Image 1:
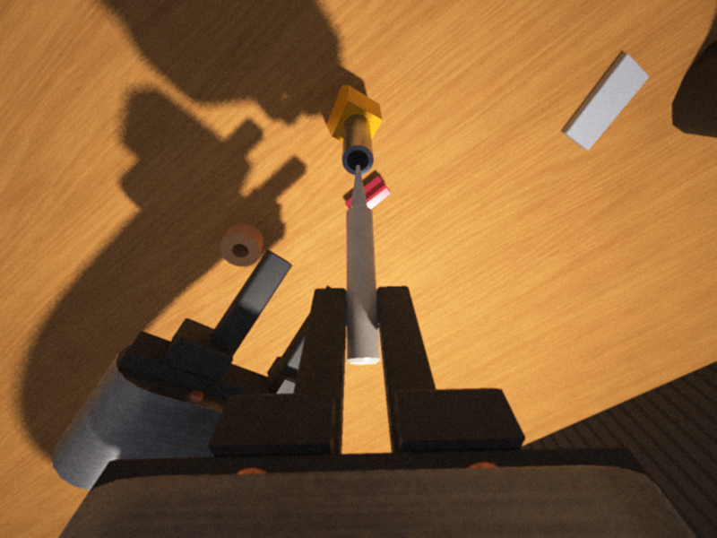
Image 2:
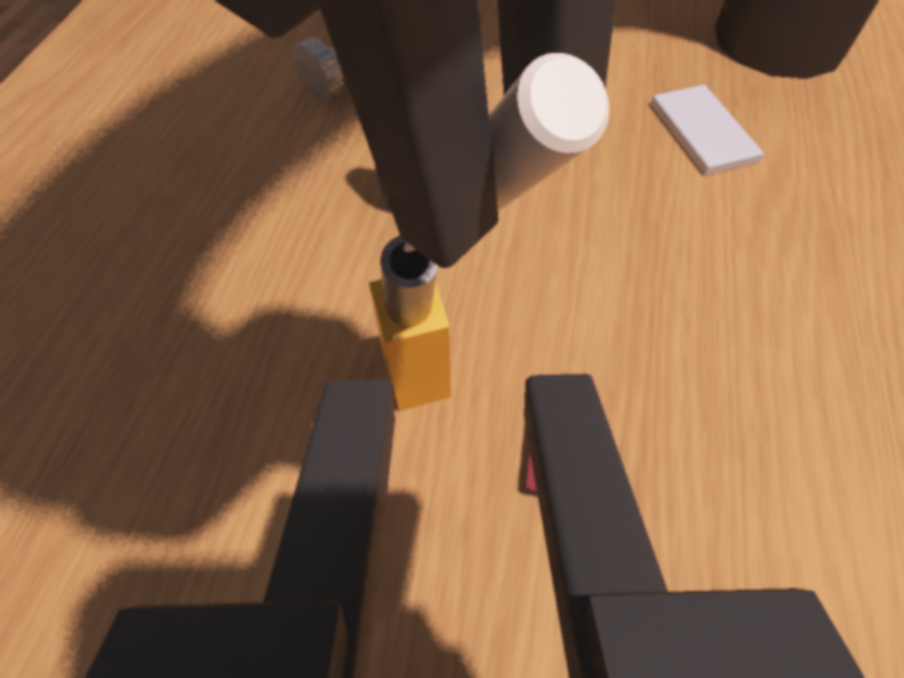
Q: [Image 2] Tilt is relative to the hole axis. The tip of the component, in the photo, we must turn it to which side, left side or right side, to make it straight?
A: right
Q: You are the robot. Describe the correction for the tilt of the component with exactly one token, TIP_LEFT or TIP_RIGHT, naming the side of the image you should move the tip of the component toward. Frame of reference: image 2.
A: TIP_RIGHT
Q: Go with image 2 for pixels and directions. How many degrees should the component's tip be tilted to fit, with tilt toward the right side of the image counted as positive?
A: 12°
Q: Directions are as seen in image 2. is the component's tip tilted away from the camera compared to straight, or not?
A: yes
